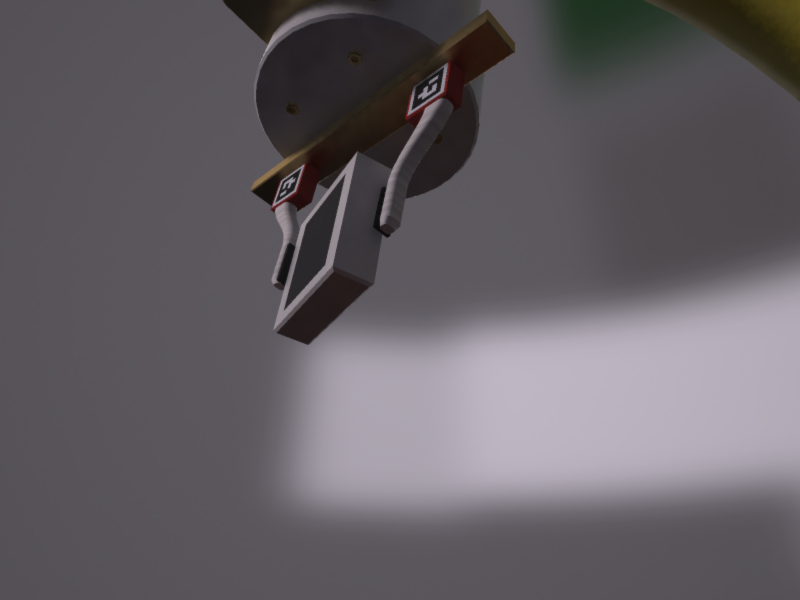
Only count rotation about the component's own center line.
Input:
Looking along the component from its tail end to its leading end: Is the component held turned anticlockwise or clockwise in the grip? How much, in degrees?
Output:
clockwise, 15 deg

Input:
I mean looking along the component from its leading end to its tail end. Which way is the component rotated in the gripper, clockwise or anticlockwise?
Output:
anticlockwise
